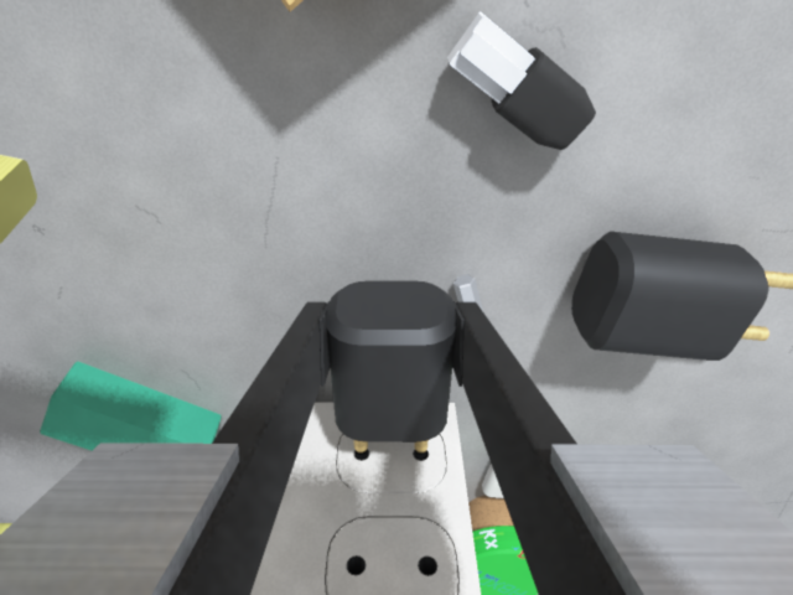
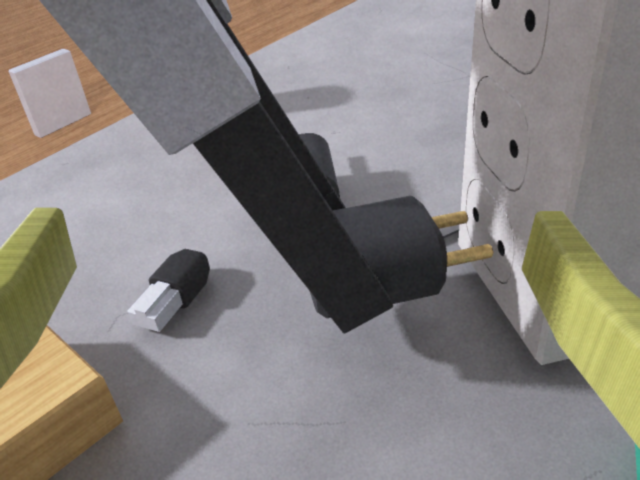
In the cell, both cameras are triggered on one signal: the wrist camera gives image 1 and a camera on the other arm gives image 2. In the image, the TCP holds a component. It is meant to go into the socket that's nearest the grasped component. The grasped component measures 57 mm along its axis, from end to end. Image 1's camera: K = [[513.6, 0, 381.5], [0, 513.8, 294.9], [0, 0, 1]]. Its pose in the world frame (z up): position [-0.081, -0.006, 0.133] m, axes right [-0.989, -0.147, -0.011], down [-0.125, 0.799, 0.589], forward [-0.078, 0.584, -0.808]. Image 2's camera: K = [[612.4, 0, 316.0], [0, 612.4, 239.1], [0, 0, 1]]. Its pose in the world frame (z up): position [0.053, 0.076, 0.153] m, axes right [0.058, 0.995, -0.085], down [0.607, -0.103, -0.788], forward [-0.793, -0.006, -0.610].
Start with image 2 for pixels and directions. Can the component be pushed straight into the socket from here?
Yes. It's lined up and straight, so push it straight in.
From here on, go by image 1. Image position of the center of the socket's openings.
(391, 453)
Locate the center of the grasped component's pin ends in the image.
(391, 447)
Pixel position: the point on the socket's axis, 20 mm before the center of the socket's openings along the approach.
(391, 411)
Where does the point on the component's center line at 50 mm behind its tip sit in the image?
(391, 325)
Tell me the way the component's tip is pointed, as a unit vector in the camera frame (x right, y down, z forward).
[0.01, 0.81, 0.59]
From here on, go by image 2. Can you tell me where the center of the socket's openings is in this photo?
(487, 230)
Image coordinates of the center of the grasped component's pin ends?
(478, 232)
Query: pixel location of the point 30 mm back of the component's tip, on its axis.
(389, 251)
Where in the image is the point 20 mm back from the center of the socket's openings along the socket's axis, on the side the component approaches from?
(429, 242)
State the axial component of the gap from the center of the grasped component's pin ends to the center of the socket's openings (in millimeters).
3.4 mm
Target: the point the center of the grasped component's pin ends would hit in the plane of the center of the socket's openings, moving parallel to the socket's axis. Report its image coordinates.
(488, 230)
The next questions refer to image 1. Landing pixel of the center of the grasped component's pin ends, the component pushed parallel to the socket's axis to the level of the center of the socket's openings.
(391, 453)
